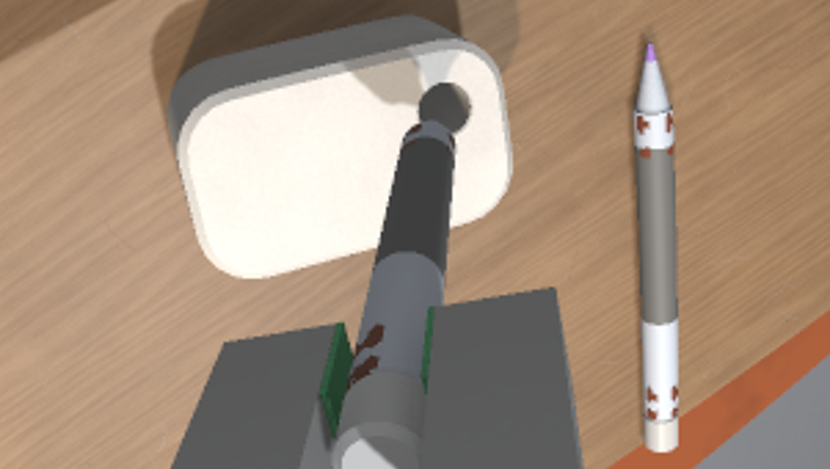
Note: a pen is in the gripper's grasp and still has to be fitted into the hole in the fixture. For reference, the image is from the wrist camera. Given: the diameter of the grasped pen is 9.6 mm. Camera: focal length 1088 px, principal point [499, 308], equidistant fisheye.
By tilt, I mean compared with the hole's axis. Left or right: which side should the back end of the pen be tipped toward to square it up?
Right
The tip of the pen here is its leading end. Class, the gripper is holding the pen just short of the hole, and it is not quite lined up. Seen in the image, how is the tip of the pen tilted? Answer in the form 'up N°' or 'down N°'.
up 2.0°
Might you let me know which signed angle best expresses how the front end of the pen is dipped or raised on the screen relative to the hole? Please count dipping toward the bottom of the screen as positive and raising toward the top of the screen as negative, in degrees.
-2.0°
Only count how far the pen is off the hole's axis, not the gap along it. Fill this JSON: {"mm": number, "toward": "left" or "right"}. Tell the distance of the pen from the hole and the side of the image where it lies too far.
{"mm": 4, "toward": "left"}
